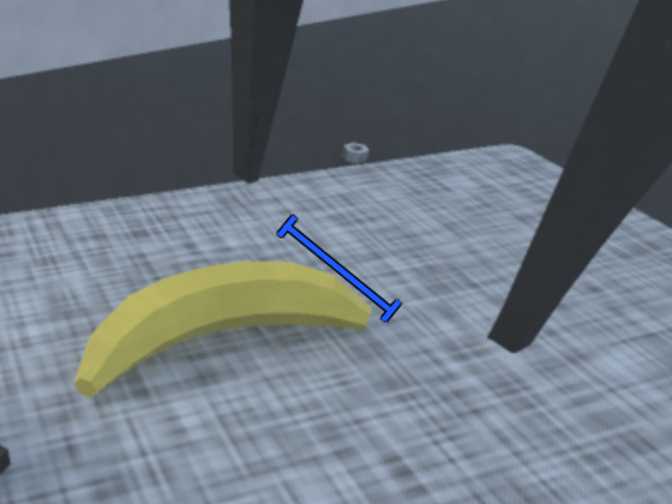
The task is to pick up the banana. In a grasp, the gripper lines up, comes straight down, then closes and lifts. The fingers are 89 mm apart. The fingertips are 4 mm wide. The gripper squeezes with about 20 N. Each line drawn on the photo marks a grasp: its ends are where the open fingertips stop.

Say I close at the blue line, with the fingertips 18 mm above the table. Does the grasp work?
No
